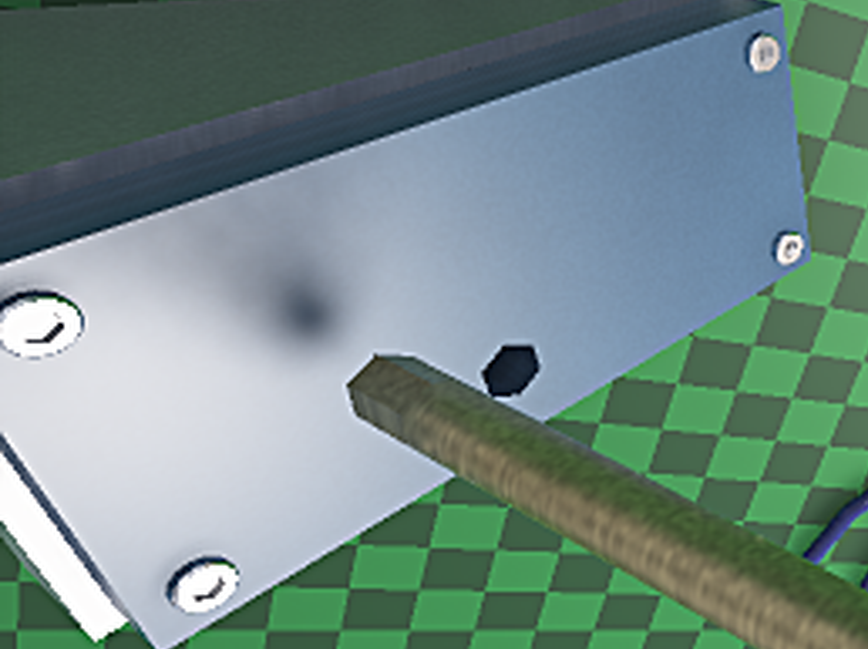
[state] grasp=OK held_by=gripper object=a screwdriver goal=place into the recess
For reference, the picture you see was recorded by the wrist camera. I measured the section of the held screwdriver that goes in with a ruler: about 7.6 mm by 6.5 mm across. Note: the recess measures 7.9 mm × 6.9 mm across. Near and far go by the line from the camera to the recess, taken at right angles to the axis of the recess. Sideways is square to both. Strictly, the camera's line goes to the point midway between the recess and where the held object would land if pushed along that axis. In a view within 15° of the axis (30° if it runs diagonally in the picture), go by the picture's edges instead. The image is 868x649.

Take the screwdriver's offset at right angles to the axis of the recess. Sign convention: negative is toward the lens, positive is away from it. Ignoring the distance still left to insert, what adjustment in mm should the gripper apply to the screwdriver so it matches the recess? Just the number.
19
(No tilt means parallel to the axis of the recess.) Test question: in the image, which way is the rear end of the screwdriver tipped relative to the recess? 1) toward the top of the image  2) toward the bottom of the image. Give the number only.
1
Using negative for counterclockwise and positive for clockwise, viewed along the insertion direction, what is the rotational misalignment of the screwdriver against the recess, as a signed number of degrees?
+6.4°
